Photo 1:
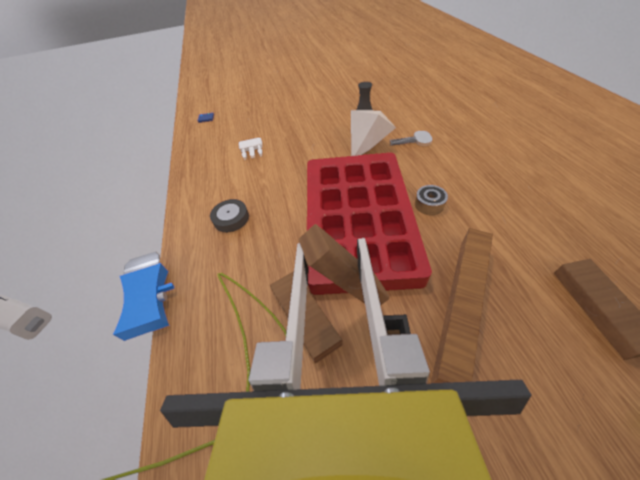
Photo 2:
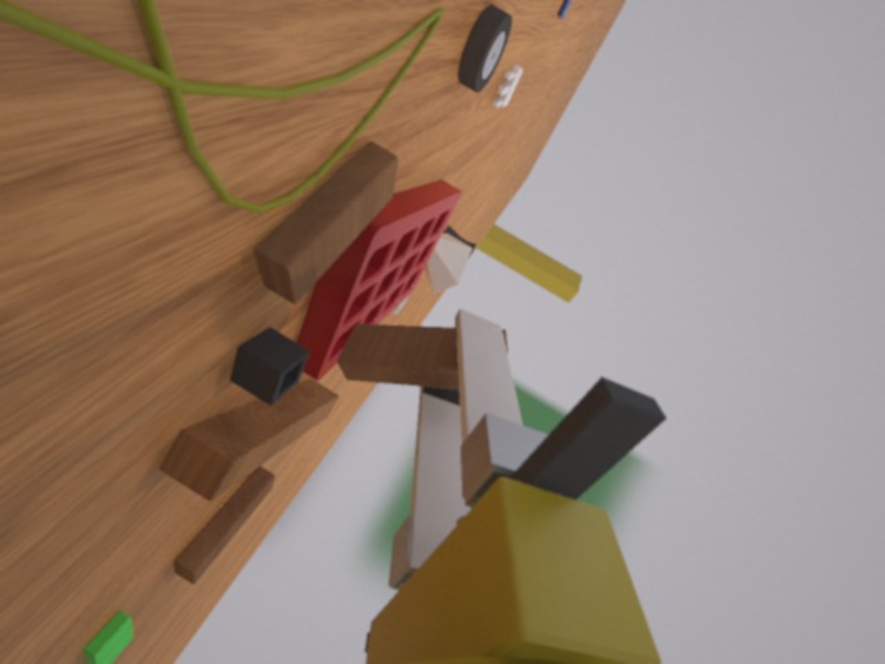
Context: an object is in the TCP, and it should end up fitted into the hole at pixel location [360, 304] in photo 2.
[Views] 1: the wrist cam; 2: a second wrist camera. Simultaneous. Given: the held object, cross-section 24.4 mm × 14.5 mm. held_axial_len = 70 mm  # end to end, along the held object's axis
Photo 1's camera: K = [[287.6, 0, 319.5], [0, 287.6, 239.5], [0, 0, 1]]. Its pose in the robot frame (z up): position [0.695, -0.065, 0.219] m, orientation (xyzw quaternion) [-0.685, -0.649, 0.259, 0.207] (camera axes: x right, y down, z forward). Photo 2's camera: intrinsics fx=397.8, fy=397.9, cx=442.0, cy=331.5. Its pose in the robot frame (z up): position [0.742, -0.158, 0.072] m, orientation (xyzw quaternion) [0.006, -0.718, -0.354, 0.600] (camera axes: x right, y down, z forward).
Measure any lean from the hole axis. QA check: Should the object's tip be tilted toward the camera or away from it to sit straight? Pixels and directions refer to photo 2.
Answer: The tip should be tilted 20° toward the camera.
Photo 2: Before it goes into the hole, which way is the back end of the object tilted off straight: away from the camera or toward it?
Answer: The back end is tilted 20° toward the camera.
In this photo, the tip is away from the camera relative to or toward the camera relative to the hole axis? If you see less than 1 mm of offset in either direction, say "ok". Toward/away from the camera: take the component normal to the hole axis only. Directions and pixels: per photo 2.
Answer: toward
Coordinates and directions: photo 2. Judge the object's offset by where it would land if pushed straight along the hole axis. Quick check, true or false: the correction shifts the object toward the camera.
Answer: False
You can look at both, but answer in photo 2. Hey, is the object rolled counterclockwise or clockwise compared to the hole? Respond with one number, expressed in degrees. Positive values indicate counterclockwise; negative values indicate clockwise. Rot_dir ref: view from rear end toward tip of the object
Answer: 20
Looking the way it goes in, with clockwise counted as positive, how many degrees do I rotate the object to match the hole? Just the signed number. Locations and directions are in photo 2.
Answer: +20
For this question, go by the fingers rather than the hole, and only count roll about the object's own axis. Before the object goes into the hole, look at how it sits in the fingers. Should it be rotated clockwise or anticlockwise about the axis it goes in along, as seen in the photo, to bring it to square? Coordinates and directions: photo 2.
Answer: It should be rotated clockwise.
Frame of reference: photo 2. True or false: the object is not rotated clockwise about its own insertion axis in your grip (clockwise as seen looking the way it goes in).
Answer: True
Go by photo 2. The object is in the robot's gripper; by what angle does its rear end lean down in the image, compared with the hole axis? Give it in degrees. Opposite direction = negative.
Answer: -25
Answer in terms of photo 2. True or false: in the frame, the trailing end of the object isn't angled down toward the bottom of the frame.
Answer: True
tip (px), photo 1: (374, 291)
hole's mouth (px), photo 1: (368, 257)
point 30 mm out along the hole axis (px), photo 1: (370, 234)
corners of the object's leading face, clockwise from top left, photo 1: (359, 285), (374, 273), (390, 298), (373, 311)
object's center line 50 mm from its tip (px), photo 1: (333, 259)
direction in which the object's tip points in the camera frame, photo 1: [0.60, 0.48, 0.64]
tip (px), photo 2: (352, 351)
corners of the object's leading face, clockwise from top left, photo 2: (357, 321), (367, 343), (347, 382), (336, 361)
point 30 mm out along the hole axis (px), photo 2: (406, 332)
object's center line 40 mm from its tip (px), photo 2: (434, 356)
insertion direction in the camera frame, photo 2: [-0.86, -0.51, 0.03]
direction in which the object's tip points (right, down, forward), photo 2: [-0.95, -0.04, 0.29]
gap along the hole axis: 1.69 cm
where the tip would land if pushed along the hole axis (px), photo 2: (321, 332)
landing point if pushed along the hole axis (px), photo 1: (372, 302)
